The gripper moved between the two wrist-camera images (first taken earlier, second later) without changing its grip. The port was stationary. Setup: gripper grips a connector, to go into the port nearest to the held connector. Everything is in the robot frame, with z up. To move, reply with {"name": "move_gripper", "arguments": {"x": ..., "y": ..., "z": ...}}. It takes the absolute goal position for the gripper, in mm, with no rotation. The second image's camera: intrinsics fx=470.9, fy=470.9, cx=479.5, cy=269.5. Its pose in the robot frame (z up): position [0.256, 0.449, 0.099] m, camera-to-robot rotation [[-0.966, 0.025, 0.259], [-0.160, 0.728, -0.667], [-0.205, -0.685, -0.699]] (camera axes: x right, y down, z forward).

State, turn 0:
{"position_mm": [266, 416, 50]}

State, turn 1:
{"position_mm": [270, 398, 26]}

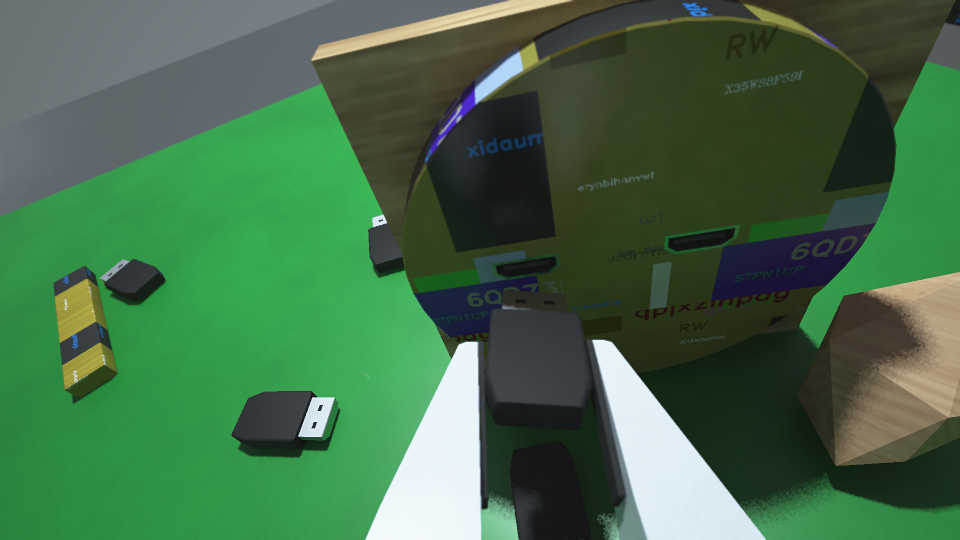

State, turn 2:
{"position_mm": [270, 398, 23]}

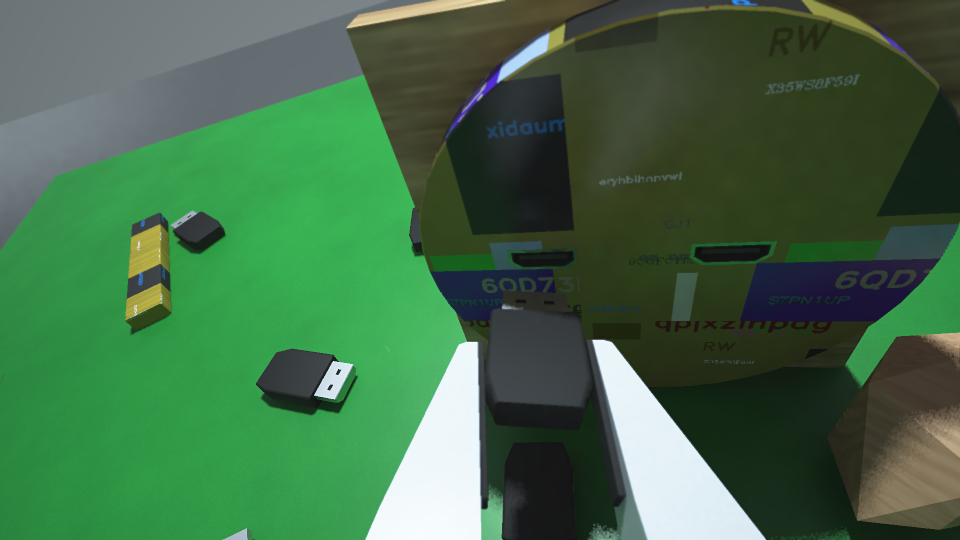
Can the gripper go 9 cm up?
{"name": "move_gripper", "arguments": {"x": 270, "y": 398, "z": 113}}

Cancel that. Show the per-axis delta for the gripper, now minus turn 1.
[0, 0, -3]
